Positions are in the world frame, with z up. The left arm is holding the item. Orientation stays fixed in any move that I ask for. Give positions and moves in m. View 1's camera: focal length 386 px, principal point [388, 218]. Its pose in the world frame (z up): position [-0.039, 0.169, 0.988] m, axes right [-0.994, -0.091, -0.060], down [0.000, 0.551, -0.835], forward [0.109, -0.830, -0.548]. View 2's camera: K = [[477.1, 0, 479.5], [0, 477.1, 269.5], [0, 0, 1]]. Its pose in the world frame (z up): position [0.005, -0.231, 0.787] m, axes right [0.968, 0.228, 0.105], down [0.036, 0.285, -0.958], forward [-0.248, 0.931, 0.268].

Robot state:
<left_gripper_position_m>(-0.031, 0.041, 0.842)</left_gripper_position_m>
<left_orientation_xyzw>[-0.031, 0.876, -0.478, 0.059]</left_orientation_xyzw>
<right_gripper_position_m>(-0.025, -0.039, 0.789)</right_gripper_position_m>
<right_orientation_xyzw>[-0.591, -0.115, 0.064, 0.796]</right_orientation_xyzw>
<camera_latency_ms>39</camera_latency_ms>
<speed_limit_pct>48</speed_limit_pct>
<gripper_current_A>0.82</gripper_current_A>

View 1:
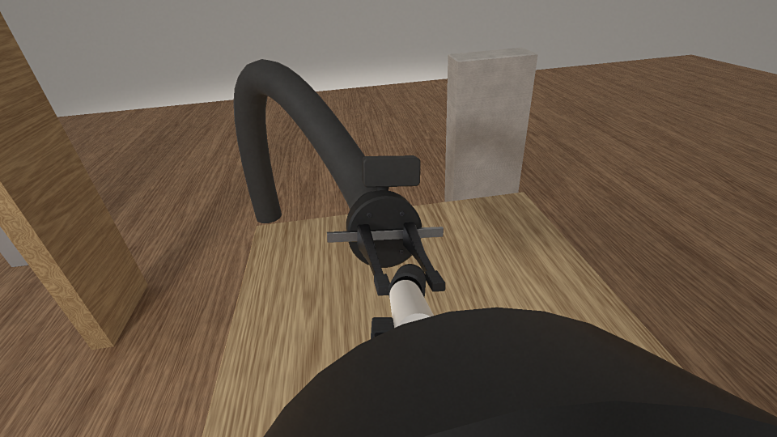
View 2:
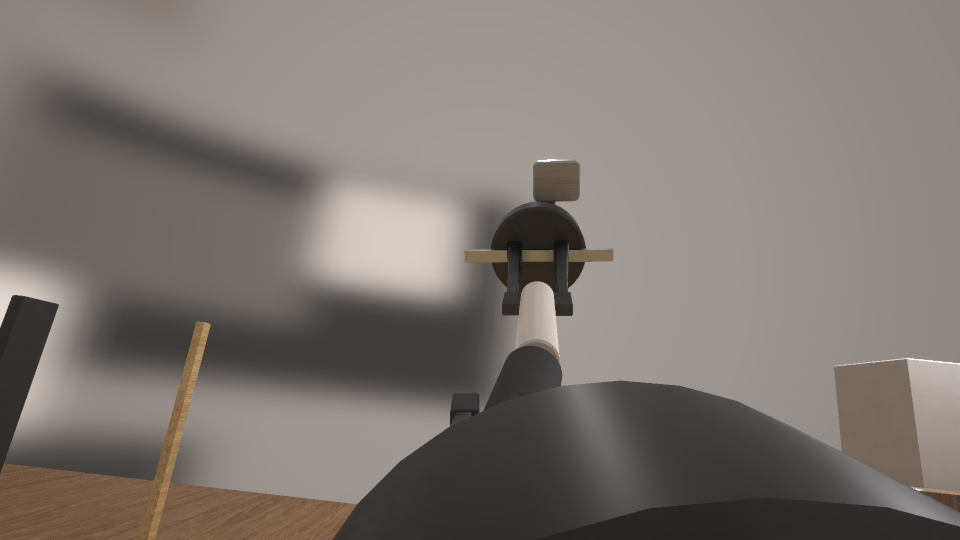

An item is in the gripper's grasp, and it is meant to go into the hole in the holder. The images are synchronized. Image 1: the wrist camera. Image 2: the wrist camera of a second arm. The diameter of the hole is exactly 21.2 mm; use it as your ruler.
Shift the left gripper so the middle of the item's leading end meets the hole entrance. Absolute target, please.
(-0.031, 0.031, 0.836)

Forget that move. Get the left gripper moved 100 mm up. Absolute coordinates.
(-0.031, 0.041, 0.942)
